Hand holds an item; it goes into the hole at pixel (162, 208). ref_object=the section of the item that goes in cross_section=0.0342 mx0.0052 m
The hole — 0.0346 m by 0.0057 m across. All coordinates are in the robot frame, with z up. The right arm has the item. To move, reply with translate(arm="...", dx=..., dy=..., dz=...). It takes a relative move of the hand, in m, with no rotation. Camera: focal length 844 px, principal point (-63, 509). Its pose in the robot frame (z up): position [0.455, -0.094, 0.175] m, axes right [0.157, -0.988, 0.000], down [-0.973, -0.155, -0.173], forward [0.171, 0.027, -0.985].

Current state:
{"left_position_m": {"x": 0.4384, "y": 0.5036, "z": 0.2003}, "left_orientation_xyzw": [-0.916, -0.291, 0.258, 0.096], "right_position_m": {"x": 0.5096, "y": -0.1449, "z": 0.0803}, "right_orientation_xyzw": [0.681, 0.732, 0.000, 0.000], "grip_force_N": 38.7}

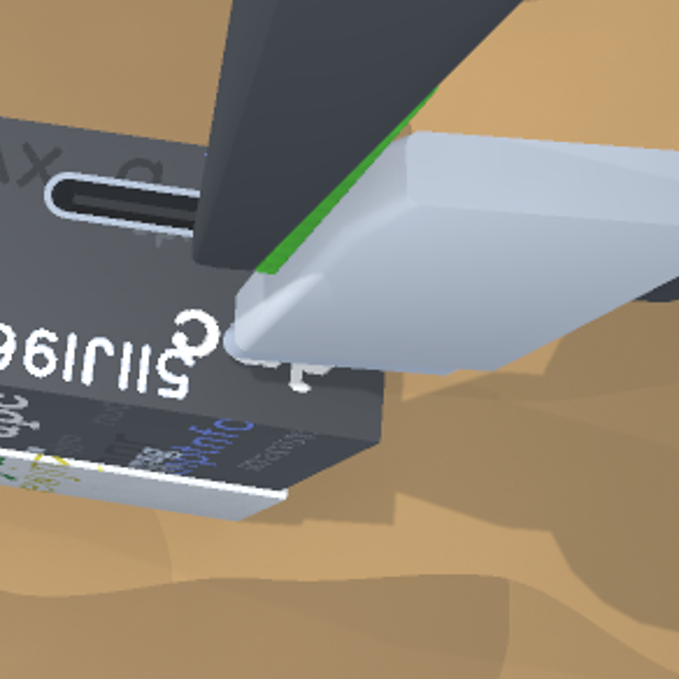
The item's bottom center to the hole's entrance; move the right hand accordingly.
translate(arm="right", dx=0.0203, dy=0.0274, dz=-0.0035)

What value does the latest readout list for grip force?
38.7 N
